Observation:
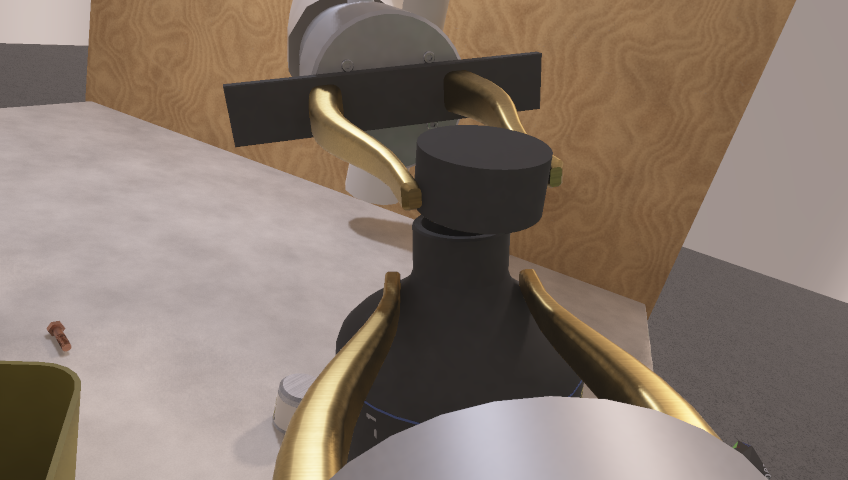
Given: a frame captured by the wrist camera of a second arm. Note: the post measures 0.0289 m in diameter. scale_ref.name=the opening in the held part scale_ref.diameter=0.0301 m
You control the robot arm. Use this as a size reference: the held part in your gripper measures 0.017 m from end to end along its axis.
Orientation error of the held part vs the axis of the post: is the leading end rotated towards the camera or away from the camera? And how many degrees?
6 degrees away

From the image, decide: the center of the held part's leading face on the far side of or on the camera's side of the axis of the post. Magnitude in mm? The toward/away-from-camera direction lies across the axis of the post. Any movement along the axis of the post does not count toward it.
14.3 mm to the camera's side

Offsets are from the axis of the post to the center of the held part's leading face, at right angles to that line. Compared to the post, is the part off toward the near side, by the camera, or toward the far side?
Toward the near side, 14.3 mm.

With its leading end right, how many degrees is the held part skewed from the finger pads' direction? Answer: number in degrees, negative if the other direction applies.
-6

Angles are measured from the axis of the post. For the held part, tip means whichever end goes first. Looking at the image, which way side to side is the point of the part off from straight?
Left

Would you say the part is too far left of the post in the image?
No

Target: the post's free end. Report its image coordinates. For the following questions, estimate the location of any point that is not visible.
(461, 222)

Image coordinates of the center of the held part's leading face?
(477, 205)

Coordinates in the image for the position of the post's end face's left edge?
(414, 221)

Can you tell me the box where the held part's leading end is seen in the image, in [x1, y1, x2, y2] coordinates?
[413, 180, 542, 234]

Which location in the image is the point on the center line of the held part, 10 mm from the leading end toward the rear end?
(481, 169)

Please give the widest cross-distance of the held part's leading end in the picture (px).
129

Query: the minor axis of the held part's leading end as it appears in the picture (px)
52

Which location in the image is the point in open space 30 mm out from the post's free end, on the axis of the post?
(462, 119)

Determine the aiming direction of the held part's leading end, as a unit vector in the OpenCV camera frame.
[-0.07, 0.88, 0.46]

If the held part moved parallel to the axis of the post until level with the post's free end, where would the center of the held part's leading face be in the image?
(476, 240)
